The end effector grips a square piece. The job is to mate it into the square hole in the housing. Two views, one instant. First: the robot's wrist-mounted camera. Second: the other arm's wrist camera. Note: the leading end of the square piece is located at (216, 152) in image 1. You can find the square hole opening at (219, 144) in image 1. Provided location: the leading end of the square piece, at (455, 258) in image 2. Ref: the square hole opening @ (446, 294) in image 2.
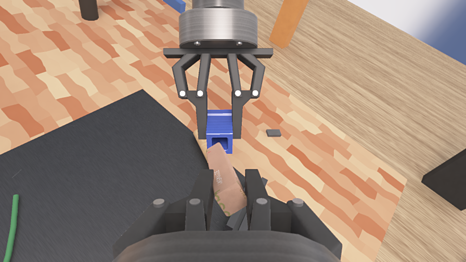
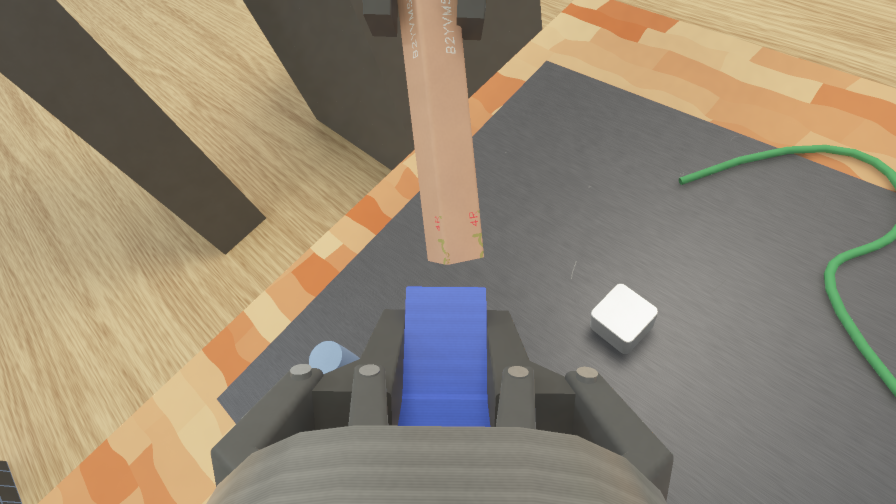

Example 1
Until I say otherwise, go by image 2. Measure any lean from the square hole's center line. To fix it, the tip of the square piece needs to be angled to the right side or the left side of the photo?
It needs to be angled to the left side.
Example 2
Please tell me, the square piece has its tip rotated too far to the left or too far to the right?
Too far to the right.
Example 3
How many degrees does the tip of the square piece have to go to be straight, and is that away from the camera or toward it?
25°, toward the camera
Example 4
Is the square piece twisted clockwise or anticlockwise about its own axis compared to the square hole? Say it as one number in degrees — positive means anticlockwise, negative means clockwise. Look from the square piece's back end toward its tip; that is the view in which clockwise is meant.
28
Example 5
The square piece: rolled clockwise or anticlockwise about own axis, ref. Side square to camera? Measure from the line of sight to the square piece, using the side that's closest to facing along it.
anticlockwise
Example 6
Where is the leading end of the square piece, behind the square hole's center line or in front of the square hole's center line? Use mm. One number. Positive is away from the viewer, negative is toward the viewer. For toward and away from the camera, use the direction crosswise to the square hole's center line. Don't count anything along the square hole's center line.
0.1
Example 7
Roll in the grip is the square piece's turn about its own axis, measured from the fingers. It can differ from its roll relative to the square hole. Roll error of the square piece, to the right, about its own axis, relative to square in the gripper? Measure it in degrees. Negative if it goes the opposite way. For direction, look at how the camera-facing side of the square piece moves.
30
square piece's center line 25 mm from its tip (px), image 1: (219, 161)
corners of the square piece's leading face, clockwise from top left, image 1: (205, 150), (219, 141), (227, 155), (213, 163)
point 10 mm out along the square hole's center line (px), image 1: (219, 151)
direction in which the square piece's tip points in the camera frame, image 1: [-0.15, -0.18, 0.97]
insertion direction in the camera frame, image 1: [-0.04, -0.58, 0.82]
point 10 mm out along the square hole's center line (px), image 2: (446, 262)
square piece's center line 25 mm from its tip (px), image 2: (446, 177)
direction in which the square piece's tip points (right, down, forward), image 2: [0.11, 0.98, 0.16]
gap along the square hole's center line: 11.1 mm
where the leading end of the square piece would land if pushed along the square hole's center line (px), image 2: (455, 294)
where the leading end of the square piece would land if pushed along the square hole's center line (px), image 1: (216, 144)
